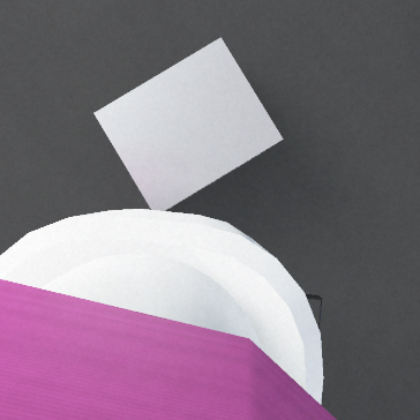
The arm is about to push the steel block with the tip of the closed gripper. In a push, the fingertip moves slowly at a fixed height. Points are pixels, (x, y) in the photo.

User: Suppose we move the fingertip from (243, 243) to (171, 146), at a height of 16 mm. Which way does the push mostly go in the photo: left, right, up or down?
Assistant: up

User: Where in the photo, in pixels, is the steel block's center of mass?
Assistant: (189, 131)

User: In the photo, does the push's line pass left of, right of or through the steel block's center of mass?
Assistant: Left of it

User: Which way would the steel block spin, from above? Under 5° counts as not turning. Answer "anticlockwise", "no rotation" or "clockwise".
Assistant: clockwise
